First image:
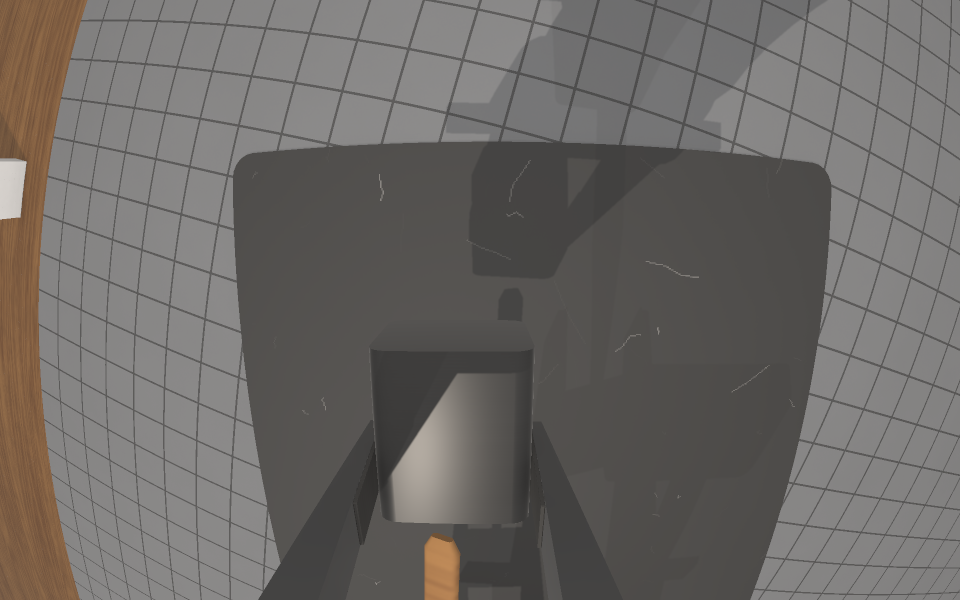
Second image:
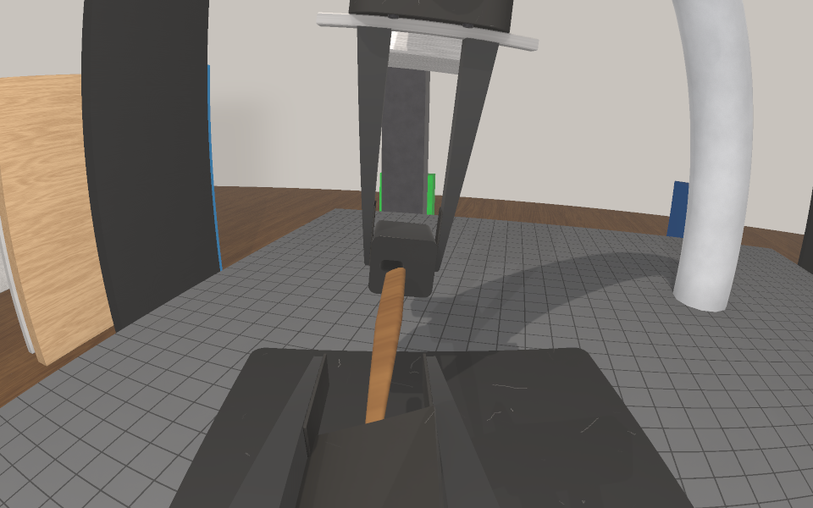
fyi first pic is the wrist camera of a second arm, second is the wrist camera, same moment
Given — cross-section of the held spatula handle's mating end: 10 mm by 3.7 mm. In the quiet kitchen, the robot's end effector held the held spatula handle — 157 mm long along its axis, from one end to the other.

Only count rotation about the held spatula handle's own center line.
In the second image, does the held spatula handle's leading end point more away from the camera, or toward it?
away
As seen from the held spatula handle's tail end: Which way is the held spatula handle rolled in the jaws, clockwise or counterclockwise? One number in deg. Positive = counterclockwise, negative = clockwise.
20
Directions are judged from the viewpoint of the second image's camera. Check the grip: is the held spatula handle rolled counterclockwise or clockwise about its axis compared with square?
counterclockwise
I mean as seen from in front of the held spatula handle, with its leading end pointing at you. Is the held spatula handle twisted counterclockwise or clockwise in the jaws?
clockwise
